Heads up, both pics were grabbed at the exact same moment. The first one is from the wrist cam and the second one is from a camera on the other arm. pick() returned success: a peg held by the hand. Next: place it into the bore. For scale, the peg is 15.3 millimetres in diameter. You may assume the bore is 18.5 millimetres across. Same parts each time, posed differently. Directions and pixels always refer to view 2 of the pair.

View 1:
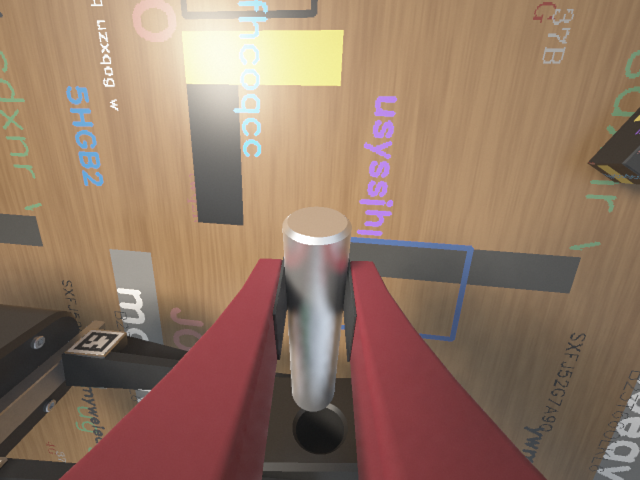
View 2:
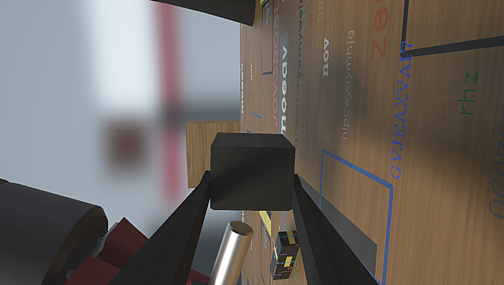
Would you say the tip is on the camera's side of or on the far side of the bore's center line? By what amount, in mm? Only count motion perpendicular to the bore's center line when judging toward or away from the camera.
camera's side, 2.8 mm
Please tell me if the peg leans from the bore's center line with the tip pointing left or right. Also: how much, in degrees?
right, 16°
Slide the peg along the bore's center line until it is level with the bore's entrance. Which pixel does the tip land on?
[241, 198]

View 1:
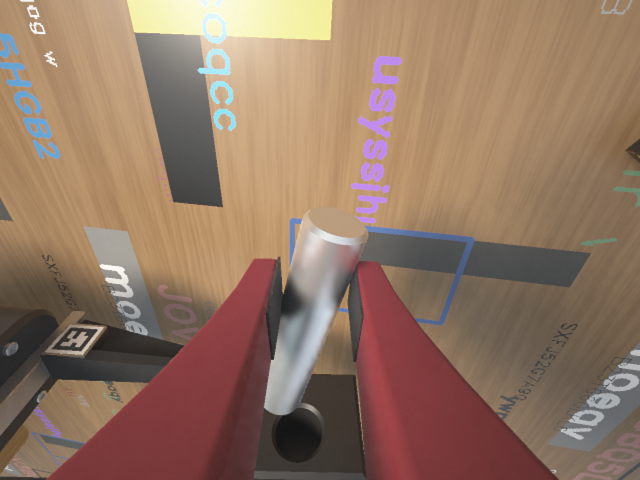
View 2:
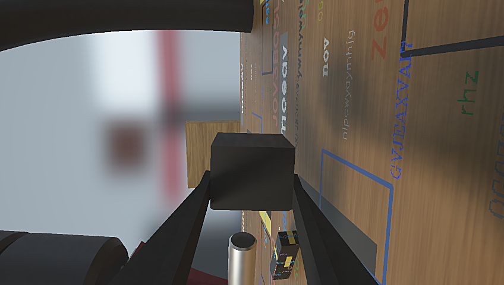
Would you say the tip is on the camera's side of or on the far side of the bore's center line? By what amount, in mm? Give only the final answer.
camera's side, 6.4 mm
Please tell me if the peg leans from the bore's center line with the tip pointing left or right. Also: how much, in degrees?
right, 1°
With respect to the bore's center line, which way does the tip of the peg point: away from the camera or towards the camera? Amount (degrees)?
towards, 13°
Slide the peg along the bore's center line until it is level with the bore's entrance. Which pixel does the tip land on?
[244, 200]

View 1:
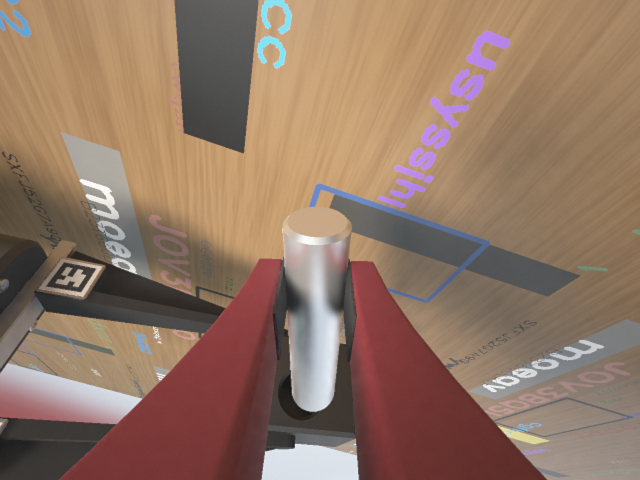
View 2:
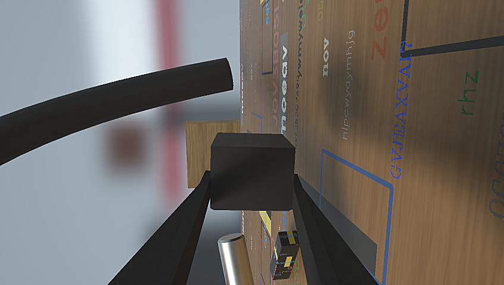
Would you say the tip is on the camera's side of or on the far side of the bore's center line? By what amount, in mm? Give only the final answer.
camera's side, 0.3 mm
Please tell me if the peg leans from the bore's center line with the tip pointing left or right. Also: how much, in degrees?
left, 13°
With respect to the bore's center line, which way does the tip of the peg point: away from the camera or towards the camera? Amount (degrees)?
away, 14°
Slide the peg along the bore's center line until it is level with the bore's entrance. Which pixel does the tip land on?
[231, 196]

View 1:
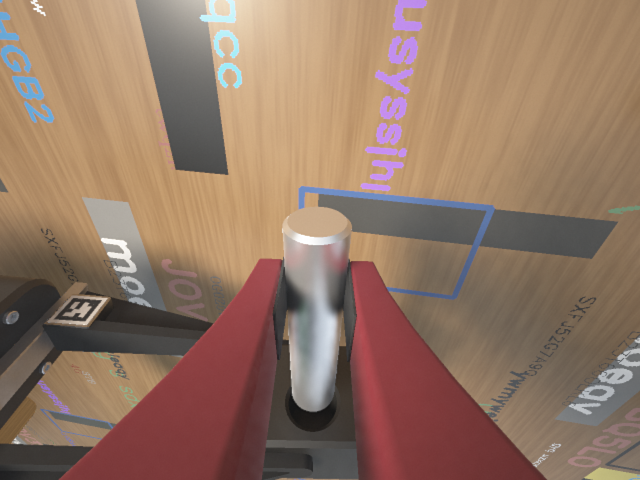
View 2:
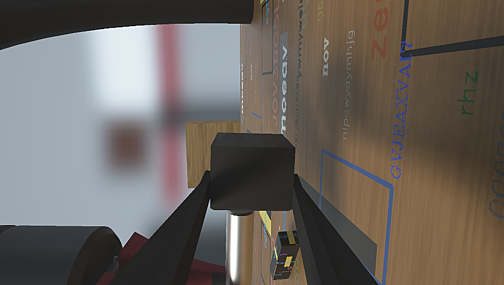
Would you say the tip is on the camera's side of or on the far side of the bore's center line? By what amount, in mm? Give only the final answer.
0.0 mm
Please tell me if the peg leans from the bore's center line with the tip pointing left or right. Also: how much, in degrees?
0°
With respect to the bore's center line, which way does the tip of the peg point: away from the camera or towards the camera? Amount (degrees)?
0°
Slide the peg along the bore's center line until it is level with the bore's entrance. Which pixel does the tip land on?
[240, 196]
